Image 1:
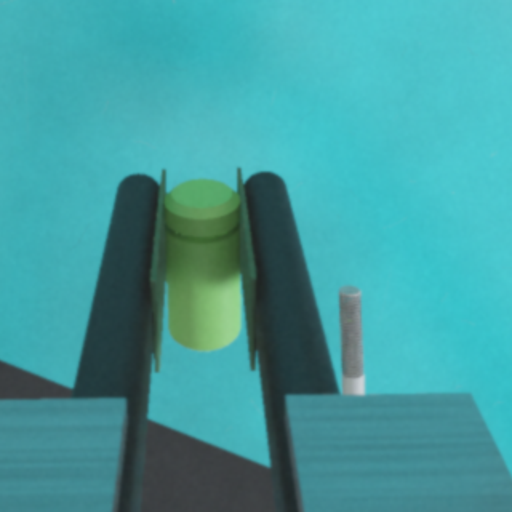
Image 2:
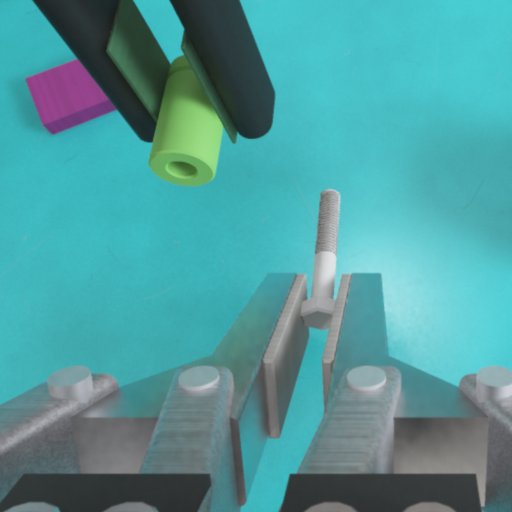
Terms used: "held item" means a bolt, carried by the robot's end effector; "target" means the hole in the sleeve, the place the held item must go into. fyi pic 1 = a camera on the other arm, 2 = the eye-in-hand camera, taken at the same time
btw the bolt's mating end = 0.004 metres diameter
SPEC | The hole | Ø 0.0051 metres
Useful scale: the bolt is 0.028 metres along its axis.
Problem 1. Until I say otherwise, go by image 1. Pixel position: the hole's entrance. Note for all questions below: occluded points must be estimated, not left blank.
(204, 327)

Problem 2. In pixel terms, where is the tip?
(349, 290)

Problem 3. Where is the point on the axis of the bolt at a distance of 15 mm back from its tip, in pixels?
(352, 372)

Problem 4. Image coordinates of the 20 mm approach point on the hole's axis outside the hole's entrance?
(206, 429)

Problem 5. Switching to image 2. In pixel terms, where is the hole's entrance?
(182, 170)

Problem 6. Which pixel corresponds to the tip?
(330, 195)

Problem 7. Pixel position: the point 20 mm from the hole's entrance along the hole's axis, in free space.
(162, 269)

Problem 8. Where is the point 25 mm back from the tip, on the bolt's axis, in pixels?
(321, 305)

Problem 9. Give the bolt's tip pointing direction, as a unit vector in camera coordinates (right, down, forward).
[-0.02, -0.78, 0.63]

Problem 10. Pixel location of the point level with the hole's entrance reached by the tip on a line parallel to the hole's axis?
(330, 193)

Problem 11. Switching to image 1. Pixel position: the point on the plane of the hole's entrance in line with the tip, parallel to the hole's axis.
(349, 287)

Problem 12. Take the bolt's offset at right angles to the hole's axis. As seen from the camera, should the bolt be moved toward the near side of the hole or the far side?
near

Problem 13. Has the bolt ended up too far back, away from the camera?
Yes

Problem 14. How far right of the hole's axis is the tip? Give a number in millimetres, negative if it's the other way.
24.4

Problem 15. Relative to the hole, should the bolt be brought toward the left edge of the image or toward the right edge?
It should be brought toward the left edge.

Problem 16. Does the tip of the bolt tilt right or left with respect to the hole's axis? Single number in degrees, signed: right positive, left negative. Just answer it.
-3

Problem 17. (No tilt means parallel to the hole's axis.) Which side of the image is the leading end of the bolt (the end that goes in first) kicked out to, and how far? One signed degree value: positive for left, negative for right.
3°

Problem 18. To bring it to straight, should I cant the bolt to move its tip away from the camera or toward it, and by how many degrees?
Tip toward the camera, 10°
